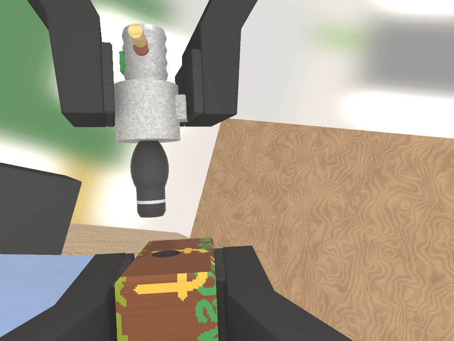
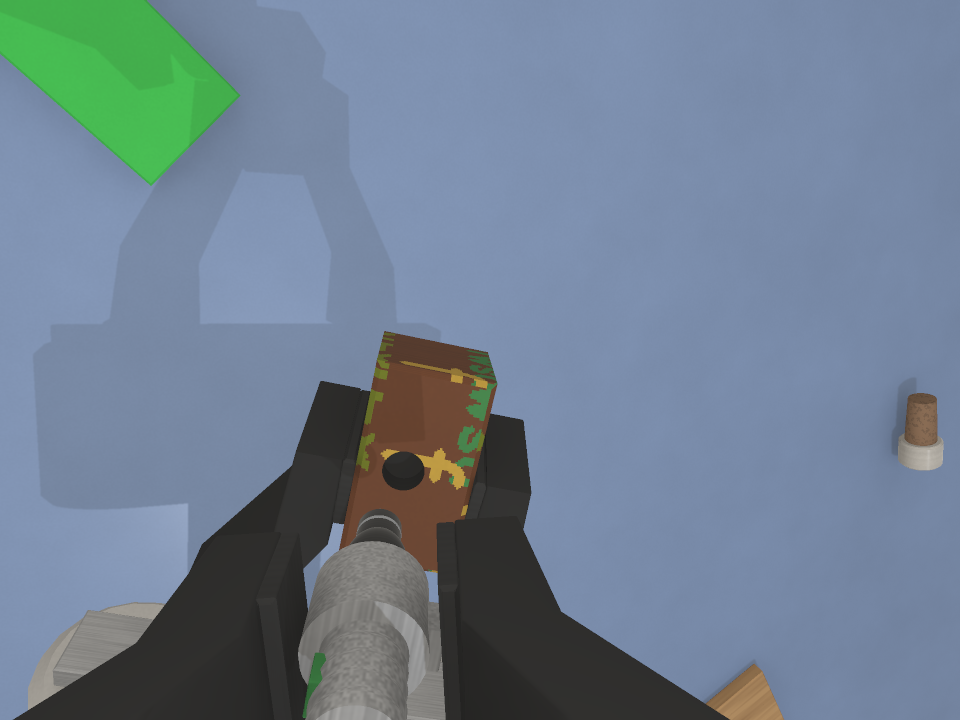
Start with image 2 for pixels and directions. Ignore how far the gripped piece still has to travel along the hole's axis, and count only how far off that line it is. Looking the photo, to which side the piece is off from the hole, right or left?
Left
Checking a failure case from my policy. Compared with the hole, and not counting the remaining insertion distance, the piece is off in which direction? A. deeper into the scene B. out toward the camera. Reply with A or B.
A
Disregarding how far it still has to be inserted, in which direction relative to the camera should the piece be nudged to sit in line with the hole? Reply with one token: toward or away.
toward
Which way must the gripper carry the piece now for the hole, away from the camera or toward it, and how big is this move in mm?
Toward the camera, 4.8 mm.
